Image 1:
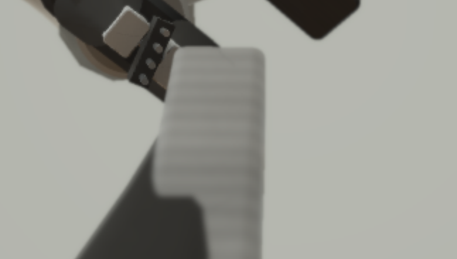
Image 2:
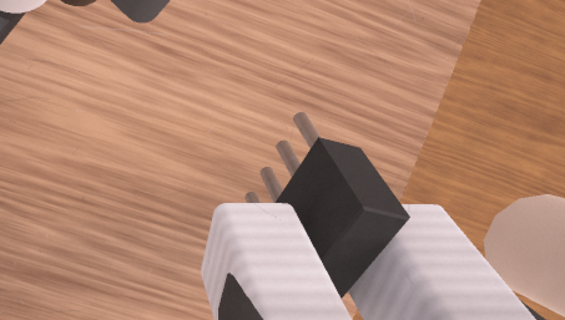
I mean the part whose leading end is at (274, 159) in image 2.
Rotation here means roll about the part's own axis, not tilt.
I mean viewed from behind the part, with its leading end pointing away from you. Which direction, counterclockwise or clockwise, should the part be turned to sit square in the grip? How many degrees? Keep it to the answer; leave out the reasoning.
Counterclockwise, 15°

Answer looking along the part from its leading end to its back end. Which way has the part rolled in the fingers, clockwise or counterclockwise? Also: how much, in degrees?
Counterclockwise, 15°

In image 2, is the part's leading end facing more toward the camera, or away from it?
Away

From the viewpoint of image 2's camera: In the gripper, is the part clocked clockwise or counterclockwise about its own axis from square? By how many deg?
Clockwise, 15°
